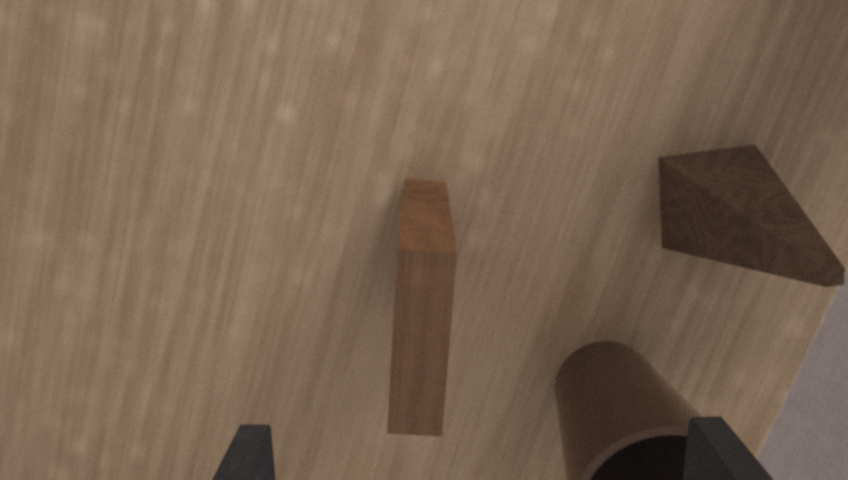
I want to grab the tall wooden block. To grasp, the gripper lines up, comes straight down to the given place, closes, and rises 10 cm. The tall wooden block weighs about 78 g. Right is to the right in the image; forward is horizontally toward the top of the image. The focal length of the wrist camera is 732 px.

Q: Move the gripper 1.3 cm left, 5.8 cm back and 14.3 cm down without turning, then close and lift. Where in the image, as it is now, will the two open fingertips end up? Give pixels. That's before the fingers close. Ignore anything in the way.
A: [318, 379] and [518, 376]

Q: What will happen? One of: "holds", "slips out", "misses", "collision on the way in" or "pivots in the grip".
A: holds
